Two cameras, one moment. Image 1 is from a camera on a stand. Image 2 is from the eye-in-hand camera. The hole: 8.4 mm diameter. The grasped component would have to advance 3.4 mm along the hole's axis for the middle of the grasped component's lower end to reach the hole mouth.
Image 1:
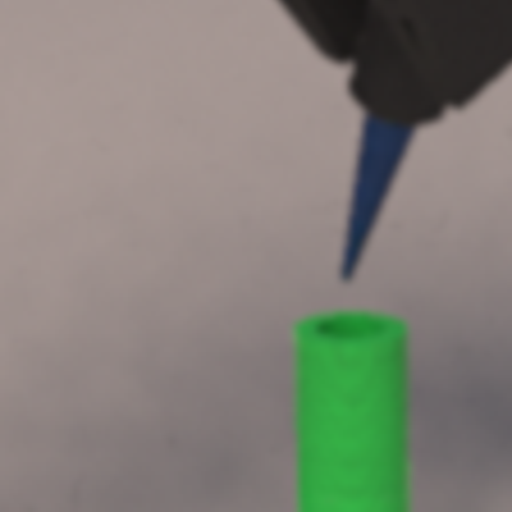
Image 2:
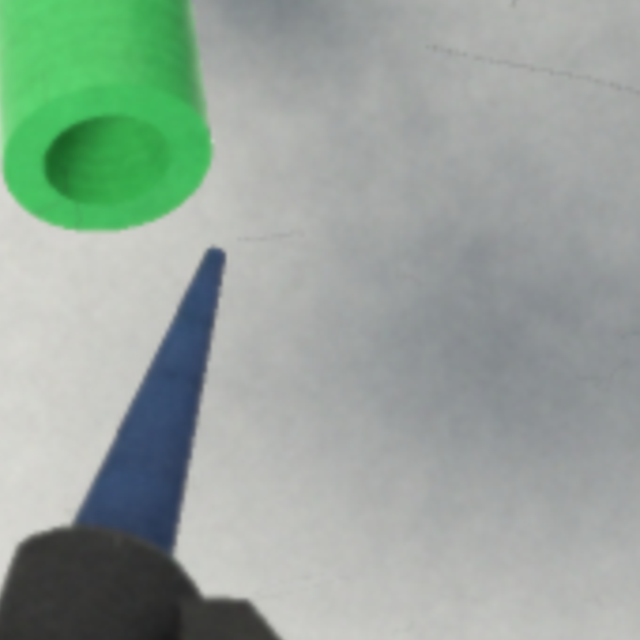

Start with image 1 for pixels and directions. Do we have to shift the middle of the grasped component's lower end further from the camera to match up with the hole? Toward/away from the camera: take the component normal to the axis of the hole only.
no

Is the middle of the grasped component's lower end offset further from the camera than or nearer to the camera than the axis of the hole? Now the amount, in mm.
9.1 mm further

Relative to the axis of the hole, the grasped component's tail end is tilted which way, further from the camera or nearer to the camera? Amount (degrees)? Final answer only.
15° nearer

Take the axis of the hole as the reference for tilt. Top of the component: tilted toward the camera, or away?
Toward

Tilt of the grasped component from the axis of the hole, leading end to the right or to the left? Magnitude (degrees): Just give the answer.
14° left

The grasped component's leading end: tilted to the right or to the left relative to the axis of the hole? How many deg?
14° left

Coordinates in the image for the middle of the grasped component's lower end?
[345, 278]

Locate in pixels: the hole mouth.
[350, 327]

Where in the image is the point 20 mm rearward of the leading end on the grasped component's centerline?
[384, 141]

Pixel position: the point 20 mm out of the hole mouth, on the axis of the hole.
[347, 168]

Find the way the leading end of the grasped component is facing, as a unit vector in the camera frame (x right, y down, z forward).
[-0.34, 0.79, 0.51]

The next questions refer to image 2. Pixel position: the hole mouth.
[107, 161]

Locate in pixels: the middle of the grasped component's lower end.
[215, 254]

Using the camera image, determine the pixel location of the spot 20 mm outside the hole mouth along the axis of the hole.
[133, 413]

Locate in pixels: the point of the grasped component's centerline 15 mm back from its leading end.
[156, 435]

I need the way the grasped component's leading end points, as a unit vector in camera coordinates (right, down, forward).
[0.29, -0.86, 0.43]

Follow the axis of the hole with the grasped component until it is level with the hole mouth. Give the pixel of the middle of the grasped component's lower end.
[210, 214]

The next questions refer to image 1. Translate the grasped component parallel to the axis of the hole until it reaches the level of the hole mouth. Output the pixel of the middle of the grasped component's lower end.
[345, 305]

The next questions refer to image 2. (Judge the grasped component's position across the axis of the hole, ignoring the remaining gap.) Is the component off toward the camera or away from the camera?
away from the camera

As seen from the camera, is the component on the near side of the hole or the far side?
far
